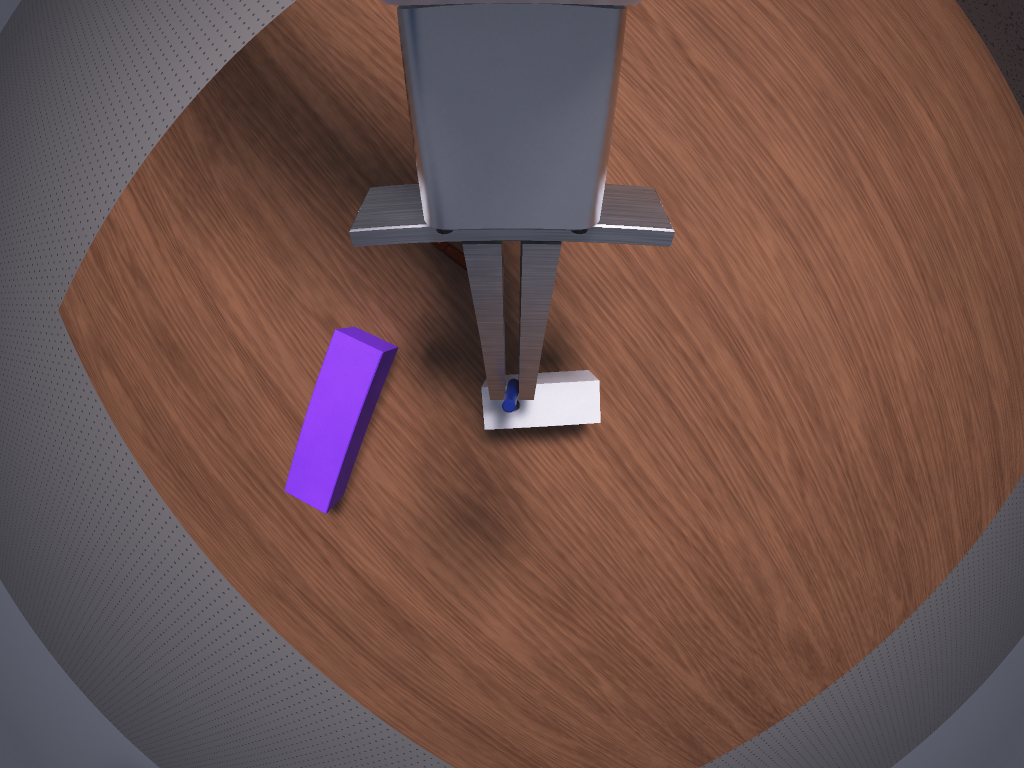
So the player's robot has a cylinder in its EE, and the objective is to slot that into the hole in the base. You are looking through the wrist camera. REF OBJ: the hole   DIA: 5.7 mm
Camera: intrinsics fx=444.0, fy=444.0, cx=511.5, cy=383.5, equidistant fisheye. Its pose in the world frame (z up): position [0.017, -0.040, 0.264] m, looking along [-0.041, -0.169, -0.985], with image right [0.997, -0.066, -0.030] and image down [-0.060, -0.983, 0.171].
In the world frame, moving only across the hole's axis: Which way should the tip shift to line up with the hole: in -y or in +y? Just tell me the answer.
-y
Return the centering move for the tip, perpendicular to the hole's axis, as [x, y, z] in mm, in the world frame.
[-1.1, -11.6, 0.0]
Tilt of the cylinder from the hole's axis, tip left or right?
right
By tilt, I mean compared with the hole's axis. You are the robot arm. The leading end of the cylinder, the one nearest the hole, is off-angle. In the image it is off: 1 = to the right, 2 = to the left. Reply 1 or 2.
1
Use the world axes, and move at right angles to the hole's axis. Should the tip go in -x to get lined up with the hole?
yes
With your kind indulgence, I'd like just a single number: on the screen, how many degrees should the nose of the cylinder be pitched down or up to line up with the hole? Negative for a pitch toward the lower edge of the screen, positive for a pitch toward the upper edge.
-6°
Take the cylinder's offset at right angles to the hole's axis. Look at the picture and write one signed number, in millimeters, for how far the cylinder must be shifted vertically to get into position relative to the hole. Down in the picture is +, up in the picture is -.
+11.6 mm
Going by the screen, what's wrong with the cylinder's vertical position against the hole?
It's high
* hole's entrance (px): (513, 405)
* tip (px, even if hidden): (513, 384)
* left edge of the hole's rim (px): (507, 405)
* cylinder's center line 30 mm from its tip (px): (509, 404)
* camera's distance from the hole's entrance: 21.0 cm
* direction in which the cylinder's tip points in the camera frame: [0.07, -0.27, 0.96]
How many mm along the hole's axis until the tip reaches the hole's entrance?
Unclear from nearly end-on: probably 6 to 28 mm. A side view would help.
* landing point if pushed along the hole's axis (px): (514, 380)
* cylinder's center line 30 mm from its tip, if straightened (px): (511, 397)
